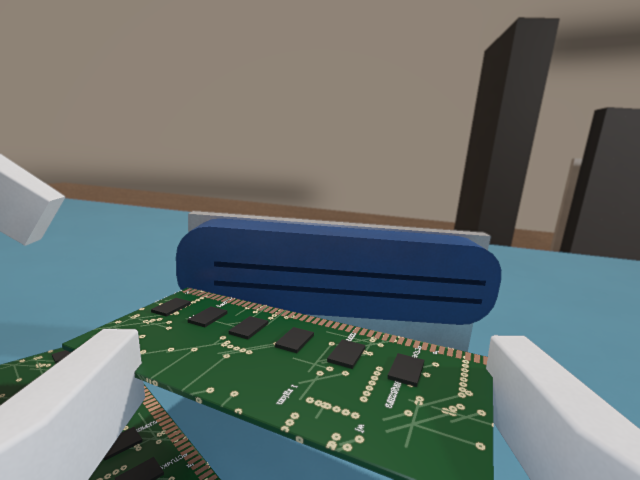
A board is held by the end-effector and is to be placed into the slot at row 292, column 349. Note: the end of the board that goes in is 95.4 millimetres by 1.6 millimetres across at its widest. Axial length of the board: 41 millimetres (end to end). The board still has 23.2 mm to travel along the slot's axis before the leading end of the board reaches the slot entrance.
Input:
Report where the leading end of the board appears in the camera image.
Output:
(312, 318)
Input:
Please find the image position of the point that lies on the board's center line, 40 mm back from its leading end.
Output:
(221, 402)
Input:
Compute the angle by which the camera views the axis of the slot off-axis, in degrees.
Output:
23.0 degrees
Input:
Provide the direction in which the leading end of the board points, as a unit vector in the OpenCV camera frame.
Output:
[0.42, -0.22, 0.88]
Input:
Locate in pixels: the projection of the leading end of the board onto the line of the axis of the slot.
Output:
(355, 323)
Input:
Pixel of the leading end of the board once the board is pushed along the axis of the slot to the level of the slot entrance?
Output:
(313, 288)
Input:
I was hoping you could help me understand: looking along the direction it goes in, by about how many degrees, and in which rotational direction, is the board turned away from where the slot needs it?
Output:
3.2° counterclockwise
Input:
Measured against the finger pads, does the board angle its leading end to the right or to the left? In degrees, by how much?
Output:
Right, 25.1 degrees
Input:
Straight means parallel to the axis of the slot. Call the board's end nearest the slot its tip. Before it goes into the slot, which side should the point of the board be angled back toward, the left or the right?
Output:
It should be angled back toward the left.
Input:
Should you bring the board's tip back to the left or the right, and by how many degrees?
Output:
The left, 24.9°
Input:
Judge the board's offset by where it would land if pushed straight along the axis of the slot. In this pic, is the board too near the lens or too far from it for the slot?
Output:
Too near
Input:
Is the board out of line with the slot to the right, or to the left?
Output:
left
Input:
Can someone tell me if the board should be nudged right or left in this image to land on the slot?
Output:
It should be nudged right.
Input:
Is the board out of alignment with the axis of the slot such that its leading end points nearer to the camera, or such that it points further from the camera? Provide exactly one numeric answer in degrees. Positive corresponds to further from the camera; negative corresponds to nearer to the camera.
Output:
2.8
